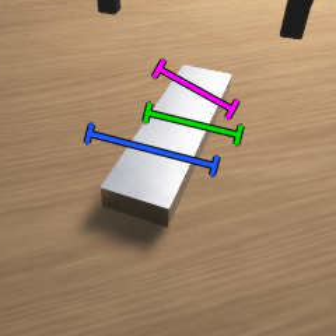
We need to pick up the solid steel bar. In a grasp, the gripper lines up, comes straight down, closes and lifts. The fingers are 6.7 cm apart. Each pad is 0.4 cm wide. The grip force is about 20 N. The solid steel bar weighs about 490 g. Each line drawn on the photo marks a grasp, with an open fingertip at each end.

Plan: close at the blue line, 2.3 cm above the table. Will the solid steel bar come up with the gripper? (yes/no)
no
